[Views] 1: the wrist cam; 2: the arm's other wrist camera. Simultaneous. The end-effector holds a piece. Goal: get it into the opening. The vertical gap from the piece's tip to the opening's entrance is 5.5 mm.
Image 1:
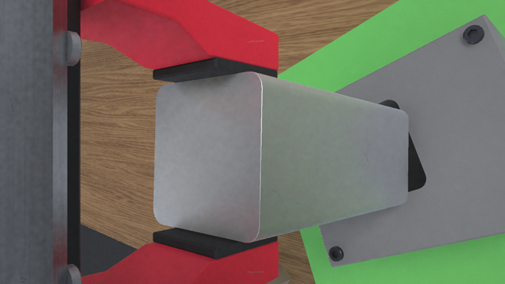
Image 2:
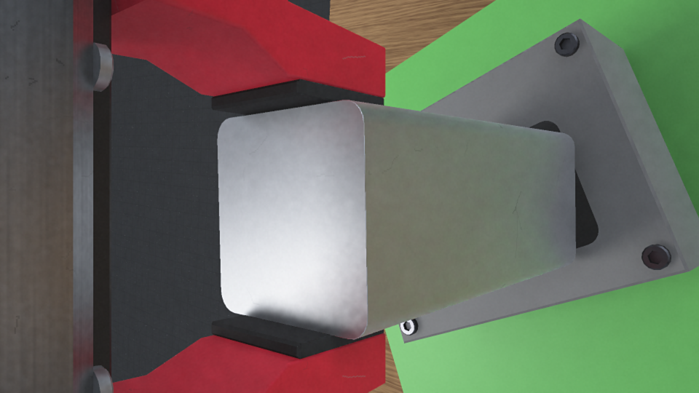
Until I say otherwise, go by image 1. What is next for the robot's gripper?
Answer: Twist the piece 21° counterclockwise, as seen from its back end. Then push it straight in.
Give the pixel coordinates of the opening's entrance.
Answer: x=369, y=155
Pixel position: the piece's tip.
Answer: x=362, y=156
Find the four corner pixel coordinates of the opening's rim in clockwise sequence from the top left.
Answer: x=319, y=131, x=394, y=96, x=429, y=185, x=345, y=210
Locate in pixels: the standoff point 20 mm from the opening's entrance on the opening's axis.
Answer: x=346, y=156
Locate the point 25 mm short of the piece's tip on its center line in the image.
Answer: x=332, y=156
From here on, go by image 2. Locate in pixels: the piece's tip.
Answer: x=511, y=199
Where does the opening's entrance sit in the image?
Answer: x=518, y=199
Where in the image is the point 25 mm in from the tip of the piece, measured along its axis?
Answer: x=468, y=203
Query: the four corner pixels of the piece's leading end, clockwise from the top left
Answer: x=454, y=140, x=574, y=131, x=576, y=267, x=456, y=257
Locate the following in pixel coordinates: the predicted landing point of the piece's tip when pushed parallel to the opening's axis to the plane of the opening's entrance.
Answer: x=519, y=199
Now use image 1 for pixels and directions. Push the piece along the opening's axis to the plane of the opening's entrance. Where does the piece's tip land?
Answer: x=368, y=156
